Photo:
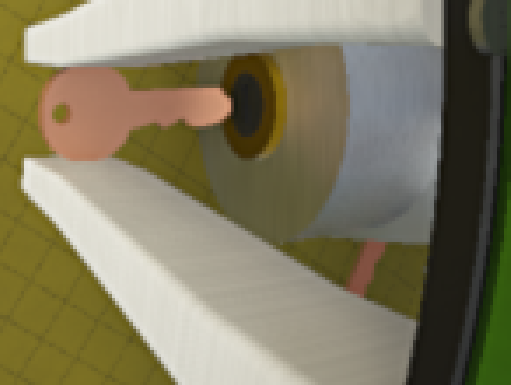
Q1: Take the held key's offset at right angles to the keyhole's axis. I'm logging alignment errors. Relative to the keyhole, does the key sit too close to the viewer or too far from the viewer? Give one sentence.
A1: It sits too close to the viewer.
